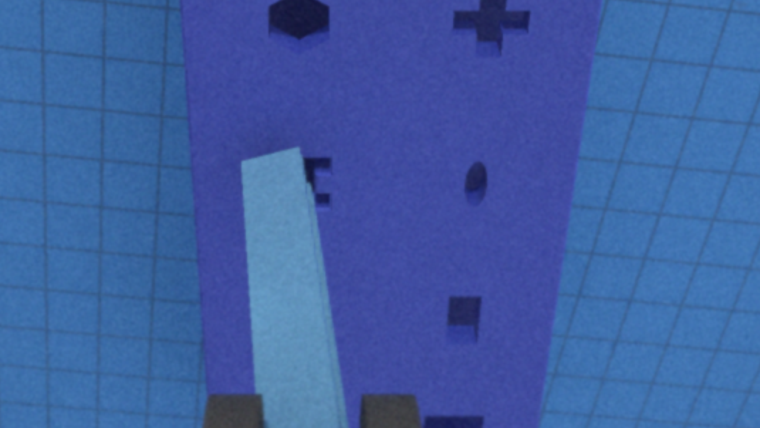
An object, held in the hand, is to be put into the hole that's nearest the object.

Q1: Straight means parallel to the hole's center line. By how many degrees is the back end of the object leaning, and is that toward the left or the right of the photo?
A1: 4.7°, toward the right.
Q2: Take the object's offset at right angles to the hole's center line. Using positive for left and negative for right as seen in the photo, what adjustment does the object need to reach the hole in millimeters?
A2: -3 mm
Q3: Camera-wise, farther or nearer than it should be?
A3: Nearer
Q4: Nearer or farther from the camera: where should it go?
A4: farther
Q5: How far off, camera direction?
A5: 3 mm too close to the camera.
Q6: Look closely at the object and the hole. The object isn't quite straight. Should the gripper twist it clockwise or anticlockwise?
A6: clockwise
